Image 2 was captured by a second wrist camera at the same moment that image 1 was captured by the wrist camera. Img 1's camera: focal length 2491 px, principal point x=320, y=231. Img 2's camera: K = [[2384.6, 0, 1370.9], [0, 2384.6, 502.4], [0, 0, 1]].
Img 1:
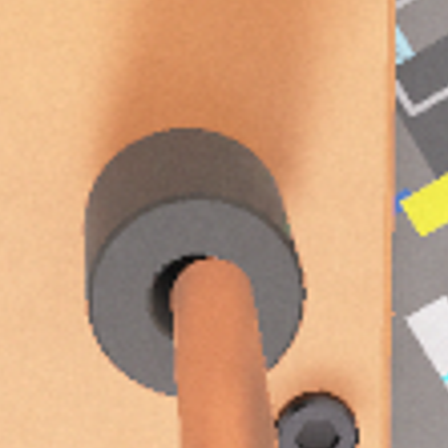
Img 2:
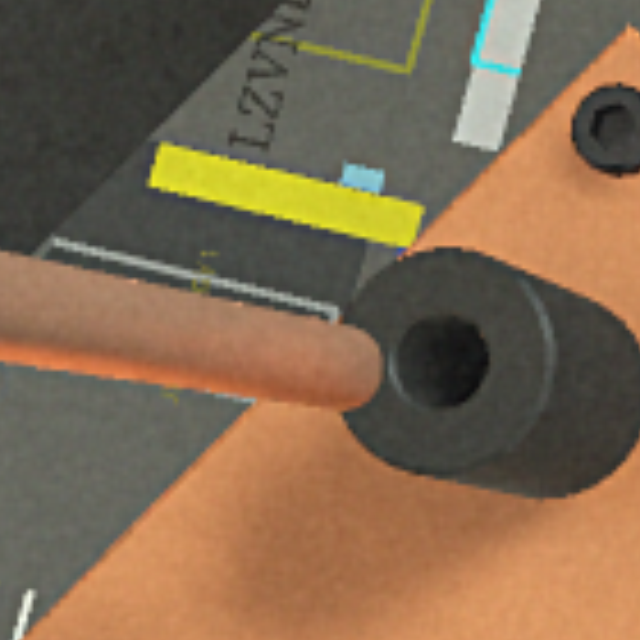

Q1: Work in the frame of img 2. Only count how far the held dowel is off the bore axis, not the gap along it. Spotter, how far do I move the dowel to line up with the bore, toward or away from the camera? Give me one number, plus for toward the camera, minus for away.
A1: +2 mm
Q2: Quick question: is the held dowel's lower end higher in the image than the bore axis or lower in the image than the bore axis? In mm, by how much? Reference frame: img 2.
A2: 2 mm lower
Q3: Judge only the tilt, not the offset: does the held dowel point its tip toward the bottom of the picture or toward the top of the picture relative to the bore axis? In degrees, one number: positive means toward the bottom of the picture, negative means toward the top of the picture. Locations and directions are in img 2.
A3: -3.0
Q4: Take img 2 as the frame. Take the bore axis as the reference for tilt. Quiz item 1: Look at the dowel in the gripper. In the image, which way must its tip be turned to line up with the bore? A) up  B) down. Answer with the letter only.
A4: B
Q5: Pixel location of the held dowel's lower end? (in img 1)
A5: x=212, y=297
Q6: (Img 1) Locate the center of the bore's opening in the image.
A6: x=196, y=298
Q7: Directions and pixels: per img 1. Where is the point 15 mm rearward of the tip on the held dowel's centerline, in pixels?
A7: x=221, y=375
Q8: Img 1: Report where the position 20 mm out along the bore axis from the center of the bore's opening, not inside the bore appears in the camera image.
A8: x=215, y=415
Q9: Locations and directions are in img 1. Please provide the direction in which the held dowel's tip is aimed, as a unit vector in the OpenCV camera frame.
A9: [-0.07, -0.26, 0.96]
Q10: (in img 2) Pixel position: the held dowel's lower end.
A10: x=341, y=368
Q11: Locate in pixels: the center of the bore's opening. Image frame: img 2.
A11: x=439, y=360
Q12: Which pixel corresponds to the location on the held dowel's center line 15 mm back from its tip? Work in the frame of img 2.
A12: x=191, y=340
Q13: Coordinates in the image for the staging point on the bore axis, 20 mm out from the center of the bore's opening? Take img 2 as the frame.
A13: x=263, y=304
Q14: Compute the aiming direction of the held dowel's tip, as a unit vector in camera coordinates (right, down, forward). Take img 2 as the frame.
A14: [0.09, 0.04, 1.00]
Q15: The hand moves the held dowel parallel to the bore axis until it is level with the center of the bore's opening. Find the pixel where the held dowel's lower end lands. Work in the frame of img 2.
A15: x=402, y=385
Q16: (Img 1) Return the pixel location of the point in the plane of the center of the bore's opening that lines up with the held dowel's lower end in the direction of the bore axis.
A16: x=205, y=259
